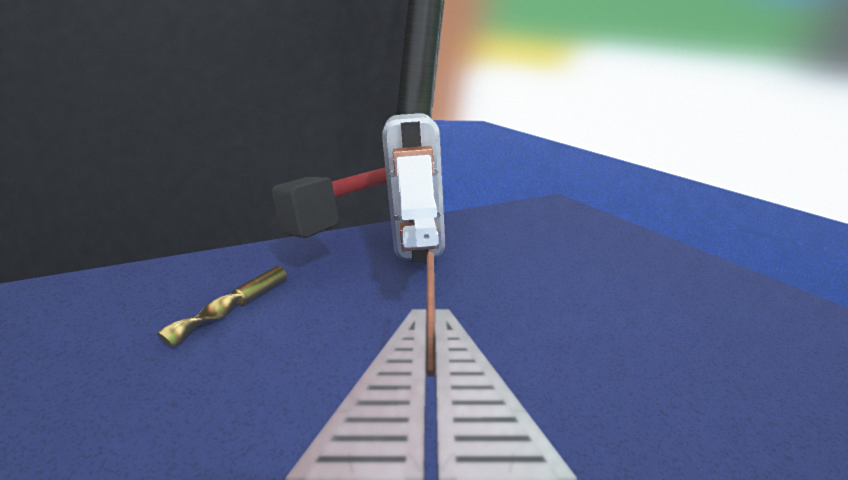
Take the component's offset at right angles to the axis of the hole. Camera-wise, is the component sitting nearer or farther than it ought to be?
nearer
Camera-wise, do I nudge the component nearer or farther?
farther
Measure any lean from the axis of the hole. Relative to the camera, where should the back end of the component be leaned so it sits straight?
Toward the camera
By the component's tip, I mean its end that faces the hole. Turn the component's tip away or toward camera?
away
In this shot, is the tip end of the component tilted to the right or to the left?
It's tilted to the right.
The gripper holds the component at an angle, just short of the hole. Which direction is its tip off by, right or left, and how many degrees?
Right, 5 degrees
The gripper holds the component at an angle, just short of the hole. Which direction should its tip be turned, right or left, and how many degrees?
Left, 5 degrees
